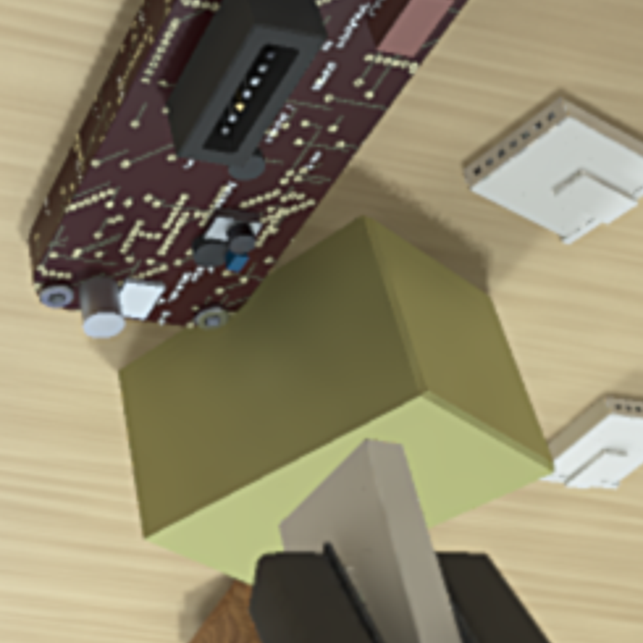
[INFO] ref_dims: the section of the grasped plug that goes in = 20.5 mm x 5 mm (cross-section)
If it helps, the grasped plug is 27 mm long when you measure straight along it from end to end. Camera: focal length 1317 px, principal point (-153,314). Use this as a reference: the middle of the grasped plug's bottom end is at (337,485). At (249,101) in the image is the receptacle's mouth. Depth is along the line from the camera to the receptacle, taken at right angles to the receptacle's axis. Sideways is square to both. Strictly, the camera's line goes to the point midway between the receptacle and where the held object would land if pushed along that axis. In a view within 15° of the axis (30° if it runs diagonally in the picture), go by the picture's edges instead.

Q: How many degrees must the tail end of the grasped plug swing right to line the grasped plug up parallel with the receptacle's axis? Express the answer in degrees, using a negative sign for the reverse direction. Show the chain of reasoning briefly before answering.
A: Leading end at (337,485)
10 mm back along its center line: (356,561)
If it were straight, that would be at (357,561)
The difference has a component of 0.4 px left
At about 9.3 px/mm, that's 0.4 / 9.3 = 0.0 mm
Its tail end leans asin(0.0 / 10) = 0° that way
So: 0
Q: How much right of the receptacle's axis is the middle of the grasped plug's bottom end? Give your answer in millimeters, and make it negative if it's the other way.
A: -1.7
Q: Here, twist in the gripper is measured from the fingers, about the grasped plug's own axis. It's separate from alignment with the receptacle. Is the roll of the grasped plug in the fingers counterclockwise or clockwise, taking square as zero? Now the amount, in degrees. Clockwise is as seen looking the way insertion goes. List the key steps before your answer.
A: Across its leading end, its midline runs from (317,482) to (356,487)
Square in the fingers, that would run from (315,485) to (358,485)
So it's rolled about 13° clockwise
So: 13 degrees clockwise
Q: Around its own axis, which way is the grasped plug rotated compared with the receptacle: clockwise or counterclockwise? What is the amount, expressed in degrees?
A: 1 degree clockwise
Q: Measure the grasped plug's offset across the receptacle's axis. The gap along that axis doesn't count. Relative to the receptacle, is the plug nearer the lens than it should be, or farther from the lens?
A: Farther
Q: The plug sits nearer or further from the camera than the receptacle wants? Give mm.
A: Further, 2.3 mm.
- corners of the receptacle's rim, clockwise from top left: (264,42), (302,49), (235,154), (200,148)
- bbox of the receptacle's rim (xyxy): [200, 42, 302, 154]
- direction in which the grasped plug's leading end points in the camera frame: [0.01, -0.79, 0.62]
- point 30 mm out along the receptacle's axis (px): (291,257)
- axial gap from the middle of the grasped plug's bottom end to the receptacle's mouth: 63.0 mm
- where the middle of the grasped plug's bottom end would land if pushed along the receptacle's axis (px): (240,114)
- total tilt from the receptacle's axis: 0 degrees
